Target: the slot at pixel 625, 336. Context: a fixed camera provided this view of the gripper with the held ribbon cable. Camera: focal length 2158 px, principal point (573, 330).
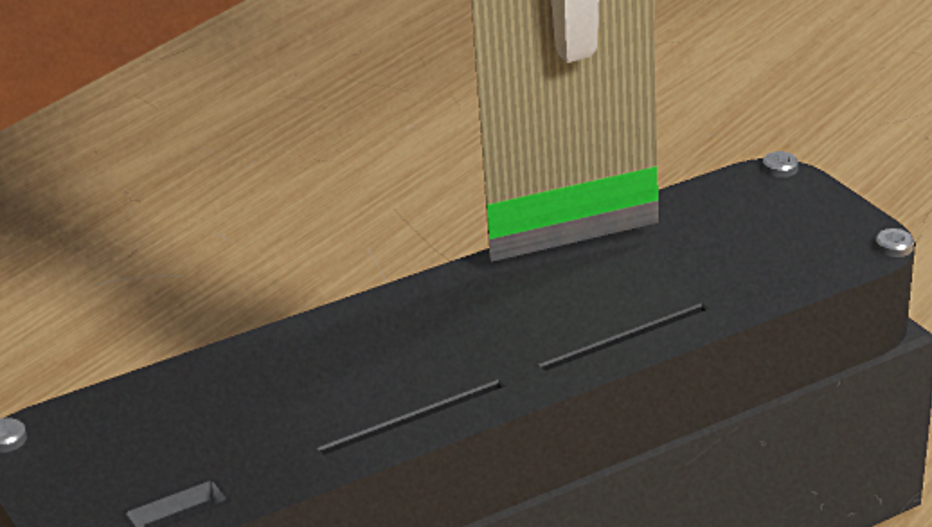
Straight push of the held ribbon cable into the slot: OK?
Not yet. Swing the held ribbon cable's back end 2° right, pivoting on its leading end. Turn it 12° counterclockwise, as seen from its back end. Move the held ribbon cable 7.6 mm right and 22.0 mm towards the camera. Then guide it straight in.

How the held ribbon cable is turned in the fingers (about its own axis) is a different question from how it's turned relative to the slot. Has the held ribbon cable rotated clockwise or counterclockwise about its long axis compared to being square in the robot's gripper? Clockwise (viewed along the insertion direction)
clockwise
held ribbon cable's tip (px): (575, 240)
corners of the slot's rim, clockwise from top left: (541, 365), (701, 304), (706, 308), (545, 369)
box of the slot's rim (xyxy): [541, 304, 706, 369]
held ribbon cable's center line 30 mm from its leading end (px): (567, 66)
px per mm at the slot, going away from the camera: 3.9
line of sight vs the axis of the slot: 55°
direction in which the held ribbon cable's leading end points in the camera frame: [0.04, 0.83, 0.55]
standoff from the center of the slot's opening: 2.7 mm
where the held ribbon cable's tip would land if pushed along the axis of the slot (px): (575, 255)
